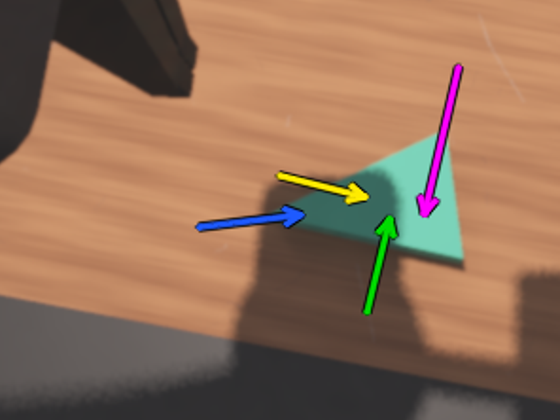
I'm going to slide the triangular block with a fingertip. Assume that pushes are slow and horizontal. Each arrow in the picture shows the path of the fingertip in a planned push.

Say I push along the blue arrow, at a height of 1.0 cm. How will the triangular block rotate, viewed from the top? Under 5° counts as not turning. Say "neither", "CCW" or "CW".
neither

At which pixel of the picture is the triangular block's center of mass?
(393, 204)

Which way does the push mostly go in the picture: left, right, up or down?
right

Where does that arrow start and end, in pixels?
From (199, 226) to (300, 214)
